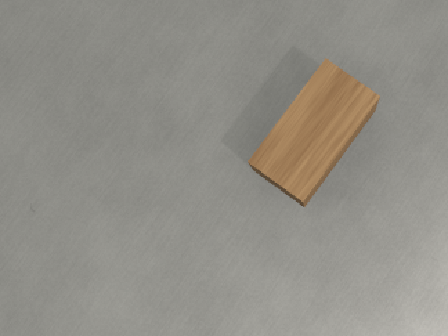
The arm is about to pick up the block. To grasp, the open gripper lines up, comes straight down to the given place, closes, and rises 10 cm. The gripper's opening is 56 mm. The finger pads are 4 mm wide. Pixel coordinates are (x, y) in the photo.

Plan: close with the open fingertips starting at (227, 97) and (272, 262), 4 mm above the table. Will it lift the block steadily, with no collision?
No
